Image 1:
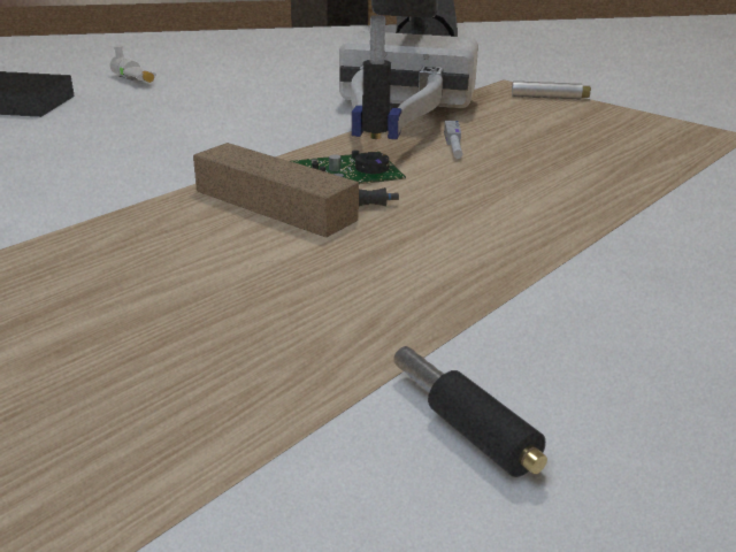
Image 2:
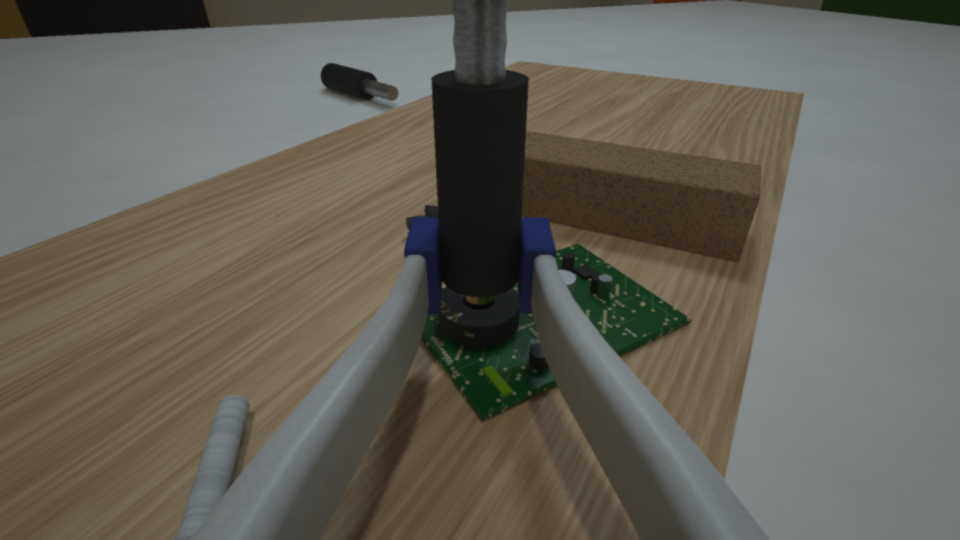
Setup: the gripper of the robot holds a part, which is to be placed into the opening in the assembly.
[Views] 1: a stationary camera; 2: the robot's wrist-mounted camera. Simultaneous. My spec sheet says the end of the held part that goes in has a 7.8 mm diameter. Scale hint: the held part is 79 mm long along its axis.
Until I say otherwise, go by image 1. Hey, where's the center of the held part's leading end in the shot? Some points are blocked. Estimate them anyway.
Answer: (375, 137)

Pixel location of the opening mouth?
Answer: (372, 157)

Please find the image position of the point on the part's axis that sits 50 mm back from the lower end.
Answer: (377, 63)

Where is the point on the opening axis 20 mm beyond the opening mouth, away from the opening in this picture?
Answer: (373, 129)

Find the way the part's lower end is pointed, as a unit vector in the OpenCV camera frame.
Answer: [-0.02, 0.87, 0.49]

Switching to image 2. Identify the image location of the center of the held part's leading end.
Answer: (479, 295)

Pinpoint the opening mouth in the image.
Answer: (478, 300)

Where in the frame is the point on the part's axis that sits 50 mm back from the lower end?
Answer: (480, 82)

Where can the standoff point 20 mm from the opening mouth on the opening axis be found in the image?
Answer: (478, 236)

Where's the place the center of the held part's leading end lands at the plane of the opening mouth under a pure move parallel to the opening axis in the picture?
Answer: (479, 327)

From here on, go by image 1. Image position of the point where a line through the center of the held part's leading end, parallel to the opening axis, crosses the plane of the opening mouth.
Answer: (375, 151)

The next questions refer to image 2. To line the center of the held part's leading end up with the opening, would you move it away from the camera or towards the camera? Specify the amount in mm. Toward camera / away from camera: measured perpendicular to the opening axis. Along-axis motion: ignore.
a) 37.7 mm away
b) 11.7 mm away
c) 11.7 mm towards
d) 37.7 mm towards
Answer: b

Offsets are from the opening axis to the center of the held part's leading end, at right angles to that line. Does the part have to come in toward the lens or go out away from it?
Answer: out

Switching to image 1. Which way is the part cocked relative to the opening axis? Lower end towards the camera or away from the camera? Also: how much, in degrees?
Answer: 0 degrees

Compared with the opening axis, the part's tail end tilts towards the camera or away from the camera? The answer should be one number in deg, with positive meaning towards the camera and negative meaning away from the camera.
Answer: 0
